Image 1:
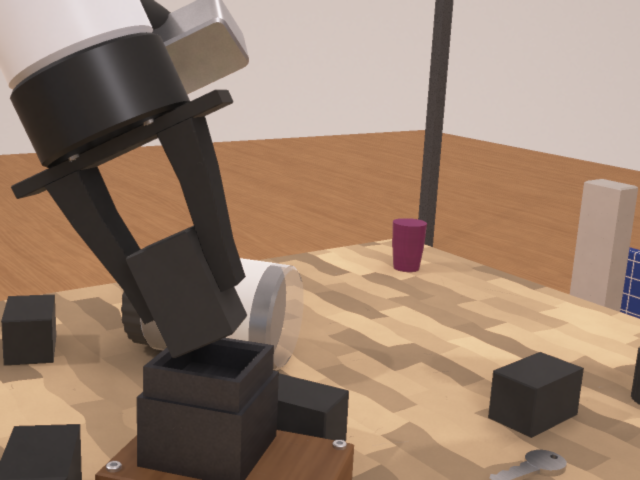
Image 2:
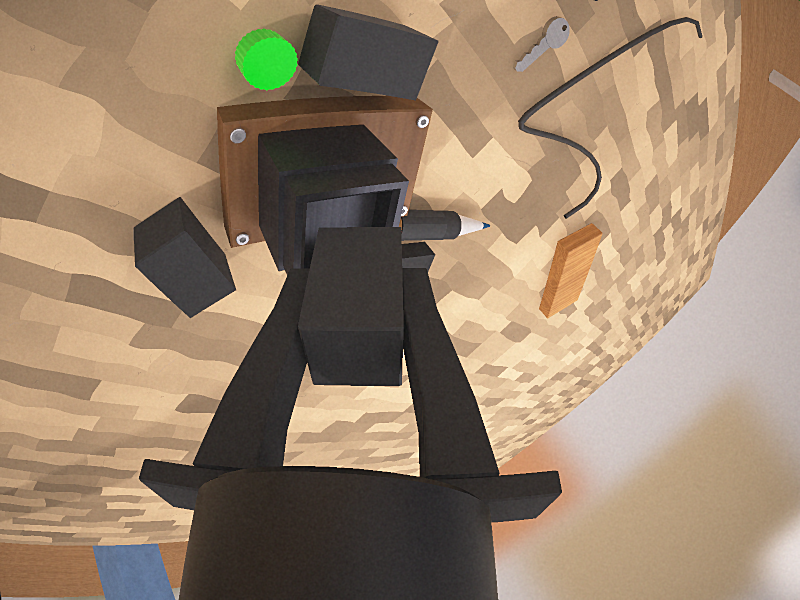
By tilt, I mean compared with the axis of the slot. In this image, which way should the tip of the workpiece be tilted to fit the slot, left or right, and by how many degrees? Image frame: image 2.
Left, 23 degrees
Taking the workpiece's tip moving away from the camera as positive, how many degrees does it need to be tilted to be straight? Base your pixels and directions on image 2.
-16°
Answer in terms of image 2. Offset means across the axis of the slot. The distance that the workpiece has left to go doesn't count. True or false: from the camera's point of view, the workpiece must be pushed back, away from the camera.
False
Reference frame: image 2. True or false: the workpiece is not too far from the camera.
False
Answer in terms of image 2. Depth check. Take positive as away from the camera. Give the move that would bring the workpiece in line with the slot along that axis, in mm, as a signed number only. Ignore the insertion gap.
-3
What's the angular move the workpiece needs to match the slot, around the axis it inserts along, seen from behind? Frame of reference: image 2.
10 degrees clockwise
